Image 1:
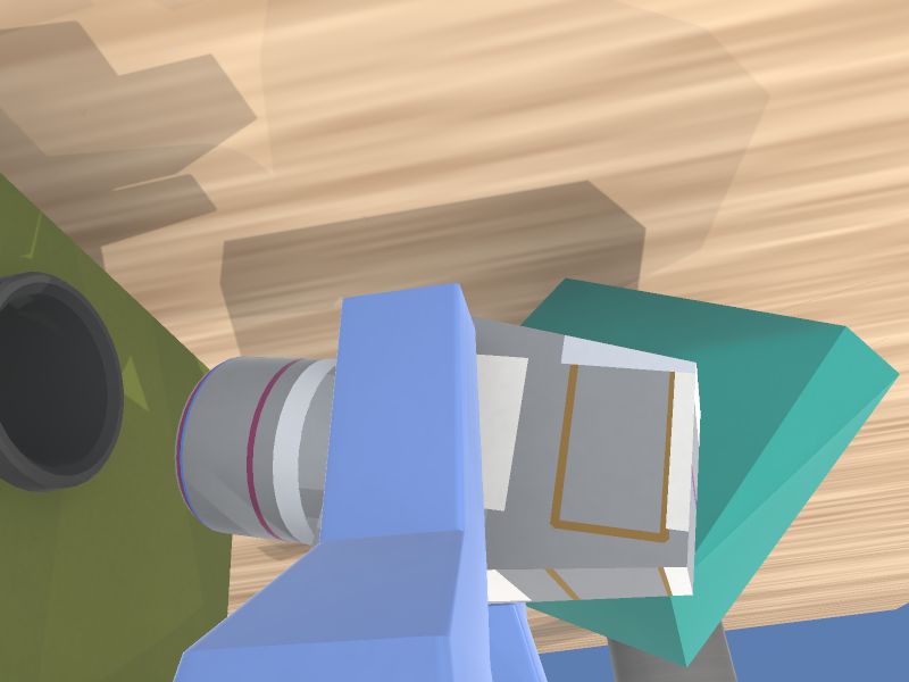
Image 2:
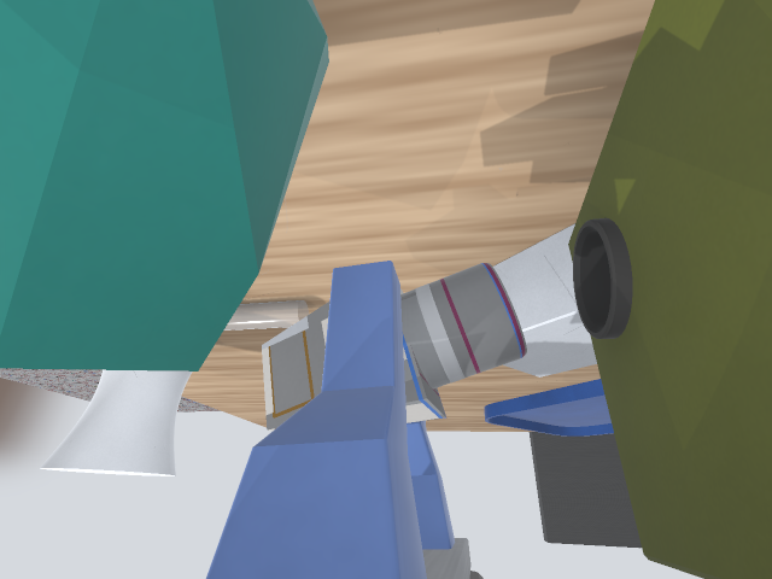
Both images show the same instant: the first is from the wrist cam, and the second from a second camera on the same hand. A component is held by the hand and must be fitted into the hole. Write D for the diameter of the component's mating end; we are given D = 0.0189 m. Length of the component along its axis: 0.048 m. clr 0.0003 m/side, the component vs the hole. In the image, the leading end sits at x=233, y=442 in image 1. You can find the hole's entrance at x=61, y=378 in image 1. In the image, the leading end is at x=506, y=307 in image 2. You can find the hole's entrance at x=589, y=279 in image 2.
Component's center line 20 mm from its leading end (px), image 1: x=399, y=456
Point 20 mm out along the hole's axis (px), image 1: x=231, y=346
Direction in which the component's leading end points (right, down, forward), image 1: [-0.93, -0.02, 0.36]
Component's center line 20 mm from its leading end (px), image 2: x=406, y=344
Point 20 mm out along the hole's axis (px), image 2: x=488, y=286
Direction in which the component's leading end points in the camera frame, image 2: [0.92, -0.36, -0.14]
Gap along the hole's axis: 17.7 mm
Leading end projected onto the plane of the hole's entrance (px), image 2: x=609, y=302
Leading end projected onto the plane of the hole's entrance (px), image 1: x=84, y=468
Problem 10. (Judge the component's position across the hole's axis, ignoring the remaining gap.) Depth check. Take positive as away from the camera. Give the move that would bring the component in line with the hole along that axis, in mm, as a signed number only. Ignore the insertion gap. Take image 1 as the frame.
-1.3
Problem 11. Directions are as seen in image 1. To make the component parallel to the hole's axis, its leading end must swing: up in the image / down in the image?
Down
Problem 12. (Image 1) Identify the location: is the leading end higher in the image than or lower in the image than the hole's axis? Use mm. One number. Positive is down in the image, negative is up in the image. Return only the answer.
10.3
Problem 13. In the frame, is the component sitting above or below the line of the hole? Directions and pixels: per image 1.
Below
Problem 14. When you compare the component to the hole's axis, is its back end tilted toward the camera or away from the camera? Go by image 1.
Toward
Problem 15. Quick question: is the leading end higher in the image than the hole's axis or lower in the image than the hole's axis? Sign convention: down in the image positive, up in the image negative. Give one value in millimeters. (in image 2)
4.5
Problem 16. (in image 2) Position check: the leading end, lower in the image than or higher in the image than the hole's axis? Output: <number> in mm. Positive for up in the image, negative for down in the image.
-4.5
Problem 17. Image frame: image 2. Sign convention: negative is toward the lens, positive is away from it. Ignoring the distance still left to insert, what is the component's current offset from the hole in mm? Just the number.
-9.4
